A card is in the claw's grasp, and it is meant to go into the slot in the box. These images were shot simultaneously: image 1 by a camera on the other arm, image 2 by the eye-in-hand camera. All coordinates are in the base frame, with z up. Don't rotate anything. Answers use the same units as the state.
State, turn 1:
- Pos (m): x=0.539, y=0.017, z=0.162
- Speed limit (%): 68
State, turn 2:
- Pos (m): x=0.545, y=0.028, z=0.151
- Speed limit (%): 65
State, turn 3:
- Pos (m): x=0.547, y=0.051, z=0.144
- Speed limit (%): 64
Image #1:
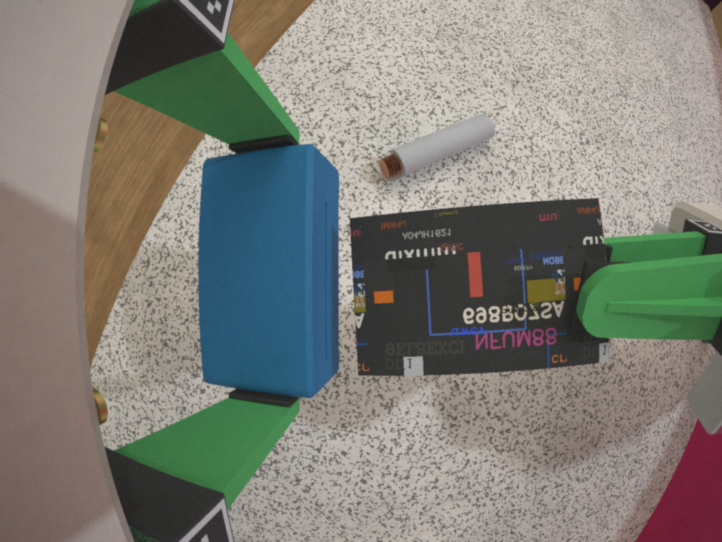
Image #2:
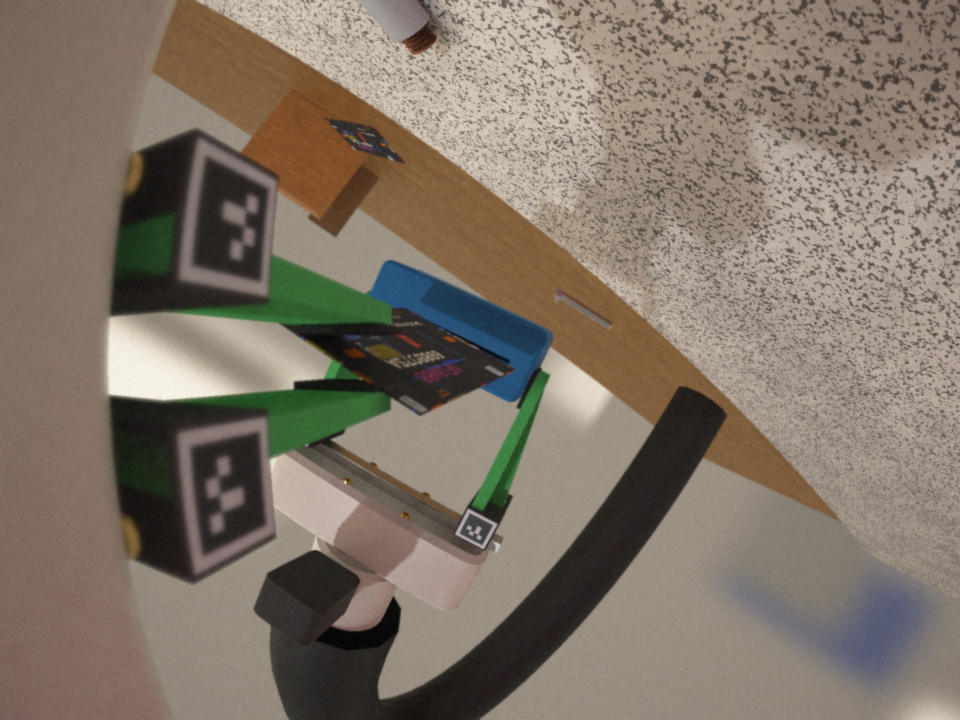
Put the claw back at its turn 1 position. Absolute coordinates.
x=0.539, y=0.017, z=0.162

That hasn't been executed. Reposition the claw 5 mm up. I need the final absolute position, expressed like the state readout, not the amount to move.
x=0.547, y=0.051, z=0.149
